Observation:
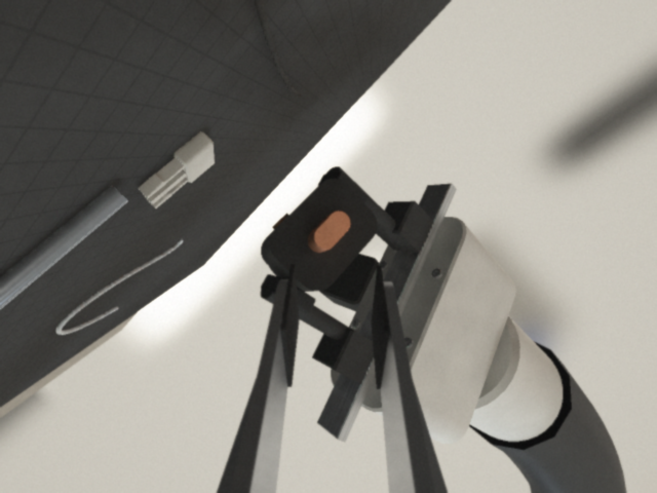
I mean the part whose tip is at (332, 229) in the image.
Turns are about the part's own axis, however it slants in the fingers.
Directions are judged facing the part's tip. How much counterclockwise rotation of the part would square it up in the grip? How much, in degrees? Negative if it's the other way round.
15
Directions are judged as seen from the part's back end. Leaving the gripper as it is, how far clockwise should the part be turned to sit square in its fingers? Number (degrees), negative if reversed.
15
